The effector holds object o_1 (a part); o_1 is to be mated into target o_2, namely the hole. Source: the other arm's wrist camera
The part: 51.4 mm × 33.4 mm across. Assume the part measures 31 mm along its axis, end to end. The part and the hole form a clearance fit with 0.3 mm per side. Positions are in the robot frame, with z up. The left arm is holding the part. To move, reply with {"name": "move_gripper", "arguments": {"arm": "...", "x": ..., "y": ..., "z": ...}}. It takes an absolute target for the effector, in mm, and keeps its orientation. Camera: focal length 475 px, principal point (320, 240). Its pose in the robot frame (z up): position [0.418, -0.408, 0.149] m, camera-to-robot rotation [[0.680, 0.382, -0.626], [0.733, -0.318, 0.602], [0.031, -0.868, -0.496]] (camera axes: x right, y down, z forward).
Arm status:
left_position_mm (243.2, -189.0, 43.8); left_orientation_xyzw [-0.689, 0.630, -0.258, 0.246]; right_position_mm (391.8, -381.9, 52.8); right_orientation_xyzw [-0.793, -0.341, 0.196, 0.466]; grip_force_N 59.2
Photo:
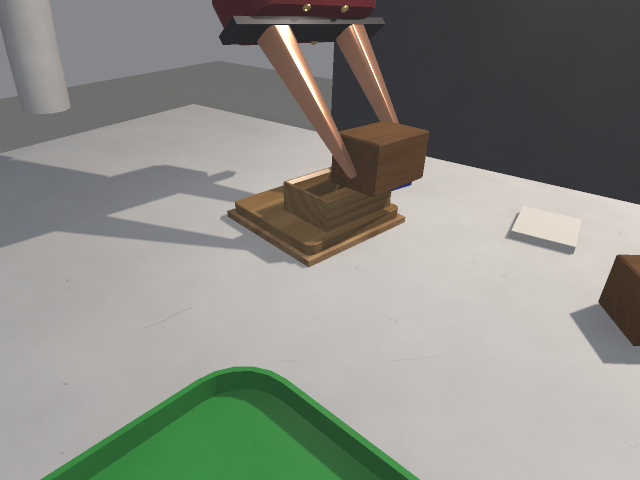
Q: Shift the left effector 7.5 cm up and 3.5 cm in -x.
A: {"name": "move_gripper", "arguments": {"arm": "left", "x": 208.2, "y": -189.0, "z": 118.8}}
